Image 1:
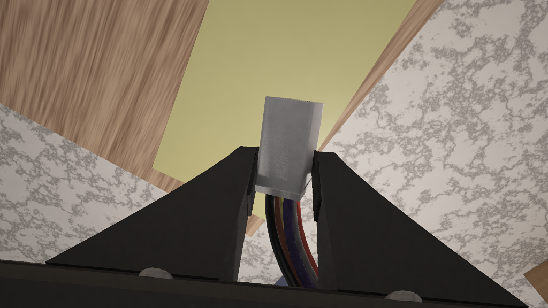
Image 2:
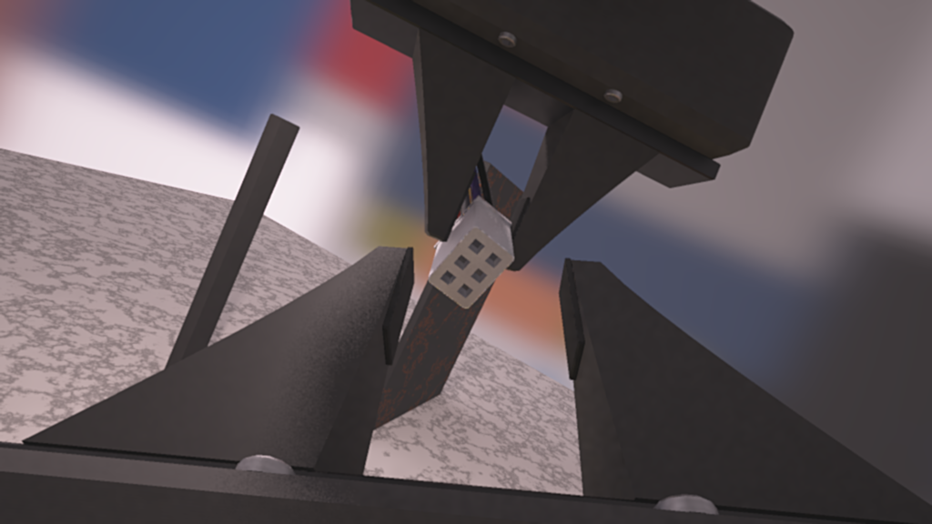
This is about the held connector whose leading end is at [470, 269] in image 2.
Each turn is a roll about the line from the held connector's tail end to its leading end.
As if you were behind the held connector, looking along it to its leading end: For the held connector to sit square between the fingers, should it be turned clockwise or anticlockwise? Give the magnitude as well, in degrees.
14° clockwise

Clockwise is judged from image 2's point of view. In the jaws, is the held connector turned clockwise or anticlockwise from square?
Clockwise

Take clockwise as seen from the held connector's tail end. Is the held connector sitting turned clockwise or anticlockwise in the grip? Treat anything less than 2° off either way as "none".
Anticlockwise
